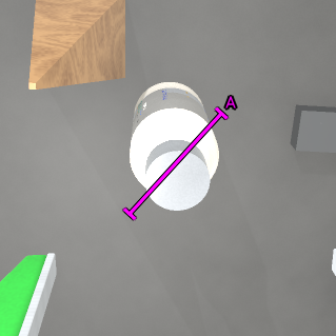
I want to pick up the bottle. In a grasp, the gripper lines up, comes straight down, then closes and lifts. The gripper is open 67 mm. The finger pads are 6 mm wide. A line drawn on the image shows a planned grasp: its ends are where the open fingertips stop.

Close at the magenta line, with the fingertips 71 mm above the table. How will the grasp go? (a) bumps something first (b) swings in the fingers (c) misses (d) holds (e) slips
d
